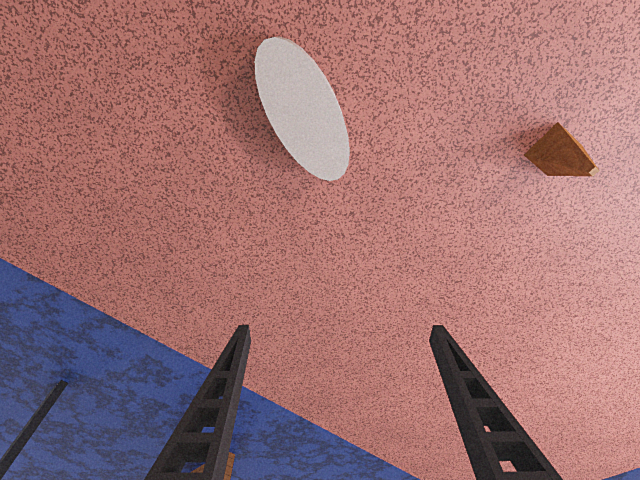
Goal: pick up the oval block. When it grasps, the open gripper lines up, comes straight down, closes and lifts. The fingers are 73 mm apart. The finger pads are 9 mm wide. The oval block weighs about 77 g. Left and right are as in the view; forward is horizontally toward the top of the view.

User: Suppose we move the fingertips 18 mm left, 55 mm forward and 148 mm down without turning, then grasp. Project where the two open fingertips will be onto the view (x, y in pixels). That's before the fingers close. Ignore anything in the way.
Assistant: (251, 112) and (357, 112)

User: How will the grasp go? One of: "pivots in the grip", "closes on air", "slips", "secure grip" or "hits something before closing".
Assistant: secure grip
